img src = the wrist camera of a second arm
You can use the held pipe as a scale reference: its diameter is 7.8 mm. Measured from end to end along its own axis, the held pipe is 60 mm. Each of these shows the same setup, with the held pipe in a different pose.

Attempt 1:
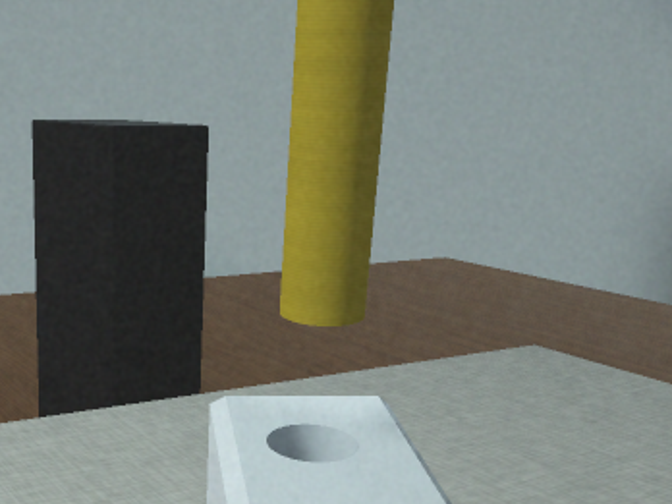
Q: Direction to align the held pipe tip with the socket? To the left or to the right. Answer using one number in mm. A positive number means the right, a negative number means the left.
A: 0.0
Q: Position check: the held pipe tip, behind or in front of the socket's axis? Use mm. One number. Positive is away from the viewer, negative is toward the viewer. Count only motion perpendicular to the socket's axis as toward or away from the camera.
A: 0.1
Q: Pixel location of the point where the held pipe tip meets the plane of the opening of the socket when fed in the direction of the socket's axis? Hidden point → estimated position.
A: [312, 441]
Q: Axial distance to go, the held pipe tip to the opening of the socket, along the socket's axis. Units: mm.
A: 13.1 mm

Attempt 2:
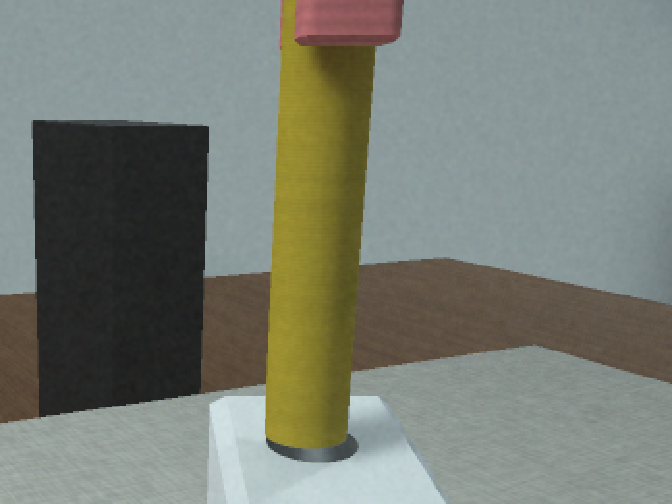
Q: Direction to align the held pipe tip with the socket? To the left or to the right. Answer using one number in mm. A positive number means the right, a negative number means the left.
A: 0.7
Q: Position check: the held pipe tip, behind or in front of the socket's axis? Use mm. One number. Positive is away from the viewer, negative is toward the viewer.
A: -1.6
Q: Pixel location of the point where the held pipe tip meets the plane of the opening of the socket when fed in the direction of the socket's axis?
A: [304, 448]
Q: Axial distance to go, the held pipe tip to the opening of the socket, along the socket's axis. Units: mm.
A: 1.5 mm
